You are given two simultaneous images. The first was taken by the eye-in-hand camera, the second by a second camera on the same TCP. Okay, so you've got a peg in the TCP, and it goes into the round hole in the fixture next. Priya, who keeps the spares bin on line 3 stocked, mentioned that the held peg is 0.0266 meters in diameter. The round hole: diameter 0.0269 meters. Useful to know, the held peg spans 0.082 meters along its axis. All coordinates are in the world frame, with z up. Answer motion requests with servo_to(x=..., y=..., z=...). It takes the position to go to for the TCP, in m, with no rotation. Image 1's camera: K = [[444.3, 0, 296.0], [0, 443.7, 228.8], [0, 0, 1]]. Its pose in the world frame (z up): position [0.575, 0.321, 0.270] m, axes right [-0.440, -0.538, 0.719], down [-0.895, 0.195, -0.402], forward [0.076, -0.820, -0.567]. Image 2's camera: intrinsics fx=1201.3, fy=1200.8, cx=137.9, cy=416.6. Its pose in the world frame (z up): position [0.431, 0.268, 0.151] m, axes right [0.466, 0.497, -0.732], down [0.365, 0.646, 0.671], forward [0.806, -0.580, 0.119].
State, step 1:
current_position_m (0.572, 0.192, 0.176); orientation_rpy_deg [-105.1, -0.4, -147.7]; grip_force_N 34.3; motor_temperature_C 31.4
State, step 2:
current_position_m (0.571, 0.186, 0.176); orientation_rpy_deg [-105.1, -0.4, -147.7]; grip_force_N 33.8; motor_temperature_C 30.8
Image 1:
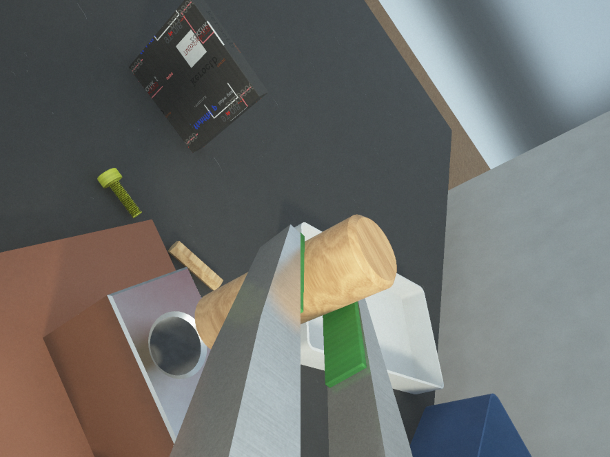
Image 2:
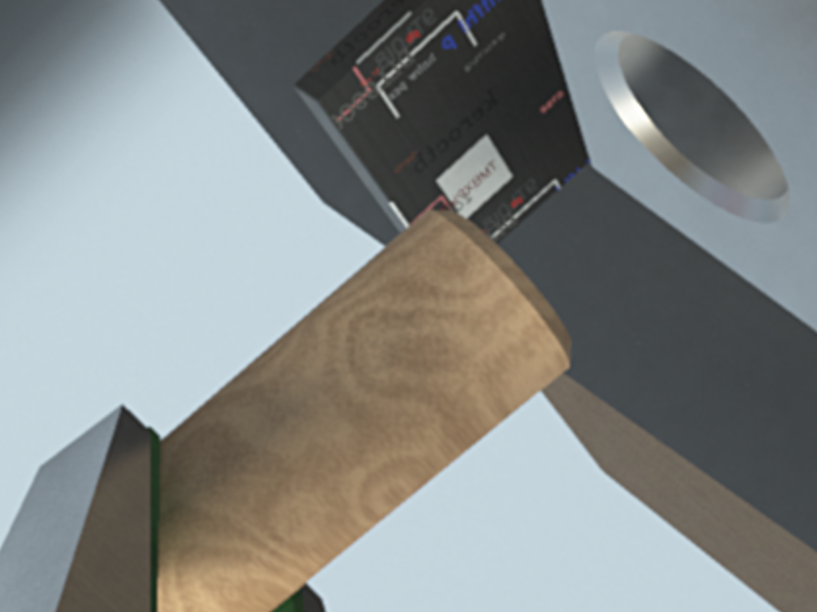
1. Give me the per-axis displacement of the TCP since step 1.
(-0.001, -0.006, 0.000)
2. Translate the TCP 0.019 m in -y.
servo_to(x=0.571, y=0.167, z=0.176)
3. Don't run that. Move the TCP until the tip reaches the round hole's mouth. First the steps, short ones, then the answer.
Now at (0.571, 0.186, 0.176)
Move by (-0.001, 0.002, -0.027)
x: 0.571 - 0.001 = 0.570
y: 0.186 + 0.002 = 0.188
z: 0.176 - 0.027 = 0.149
Answer: servo_to(x=0.570, y=0.188, z=0.149)
